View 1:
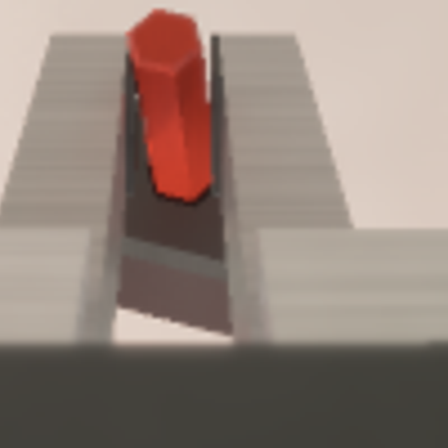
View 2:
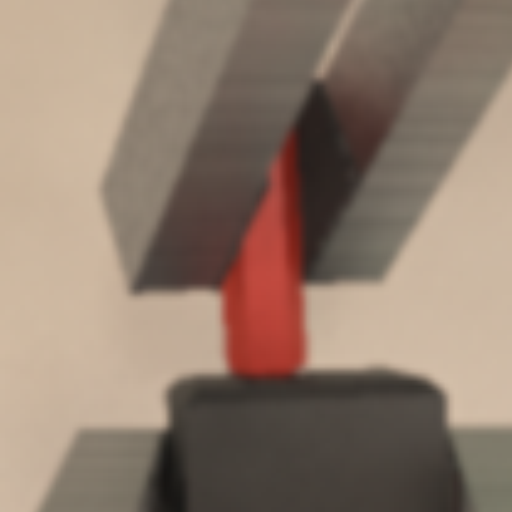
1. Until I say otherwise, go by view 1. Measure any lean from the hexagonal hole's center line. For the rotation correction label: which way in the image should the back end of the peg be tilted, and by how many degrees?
Right, 5°

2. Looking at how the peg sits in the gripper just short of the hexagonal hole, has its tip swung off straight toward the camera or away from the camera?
Its tip has swung 6° away from the camera.

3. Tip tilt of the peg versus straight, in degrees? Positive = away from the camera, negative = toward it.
+6°

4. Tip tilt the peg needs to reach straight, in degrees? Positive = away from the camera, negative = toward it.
-6°
